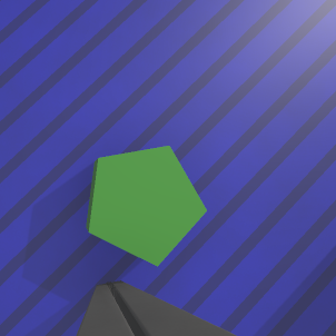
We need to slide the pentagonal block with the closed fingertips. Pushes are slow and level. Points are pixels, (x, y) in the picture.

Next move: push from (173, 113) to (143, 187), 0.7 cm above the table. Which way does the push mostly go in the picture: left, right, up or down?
down

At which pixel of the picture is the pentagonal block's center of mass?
(139, 200)

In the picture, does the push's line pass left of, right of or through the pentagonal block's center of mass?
Through it

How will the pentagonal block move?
It slides along with almost no turn.
